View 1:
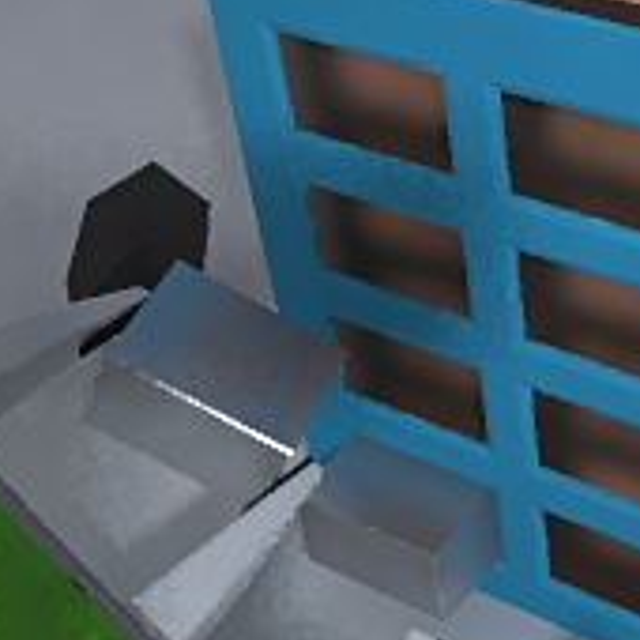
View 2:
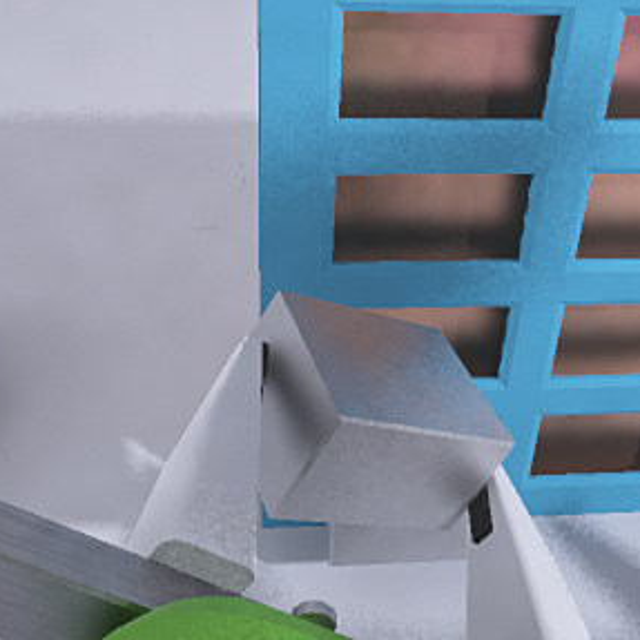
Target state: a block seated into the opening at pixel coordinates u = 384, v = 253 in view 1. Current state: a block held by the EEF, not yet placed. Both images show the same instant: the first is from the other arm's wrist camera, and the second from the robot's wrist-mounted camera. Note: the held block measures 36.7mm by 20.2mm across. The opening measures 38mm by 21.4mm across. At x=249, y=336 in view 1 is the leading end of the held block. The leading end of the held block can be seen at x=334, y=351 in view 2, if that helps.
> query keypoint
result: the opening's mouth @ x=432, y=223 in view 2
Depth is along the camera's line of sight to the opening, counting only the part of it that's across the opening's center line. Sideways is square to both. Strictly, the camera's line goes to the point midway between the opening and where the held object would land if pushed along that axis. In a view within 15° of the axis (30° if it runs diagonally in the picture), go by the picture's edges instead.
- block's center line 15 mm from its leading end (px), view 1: x=216, y=387
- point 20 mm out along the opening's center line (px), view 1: x=317, y=311
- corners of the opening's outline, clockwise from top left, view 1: x=298, y=183, x=458, y=234, x=470, y=325, x=316, y=271
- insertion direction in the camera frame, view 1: [0.50, -0.52, 0.69]
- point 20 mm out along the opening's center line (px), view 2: x=449, y=291
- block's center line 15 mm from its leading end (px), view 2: x=366, y=414
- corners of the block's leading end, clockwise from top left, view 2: x=279, y=290, x=434, y=328, x=381, y=404, x=223, y=377
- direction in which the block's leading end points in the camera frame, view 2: [-0.39, -0.47, 0.79]
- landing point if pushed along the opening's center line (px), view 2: x=328, y=278
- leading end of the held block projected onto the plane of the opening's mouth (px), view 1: x=316, y=281

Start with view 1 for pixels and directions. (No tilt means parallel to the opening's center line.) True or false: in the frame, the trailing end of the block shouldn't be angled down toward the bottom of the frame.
True

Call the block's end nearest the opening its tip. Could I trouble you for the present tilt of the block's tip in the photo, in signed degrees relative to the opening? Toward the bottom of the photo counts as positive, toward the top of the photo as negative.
-13°

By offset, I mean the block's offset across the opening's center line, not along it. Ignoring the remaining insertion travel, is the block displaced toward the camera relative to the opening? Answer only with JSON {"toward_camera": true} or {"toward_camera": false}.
{"toward_camera": false}

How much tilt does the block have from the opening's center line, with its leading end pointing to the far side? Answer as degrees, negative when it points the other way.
12

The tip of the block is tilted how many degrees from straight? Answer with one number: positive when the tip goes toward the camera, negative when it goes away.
-12°

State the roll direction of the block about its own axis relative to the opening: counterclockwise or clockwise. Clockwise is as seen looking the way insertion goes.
clockwise

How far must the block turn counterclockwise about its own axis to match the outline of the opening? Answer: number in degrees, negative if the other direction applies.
31
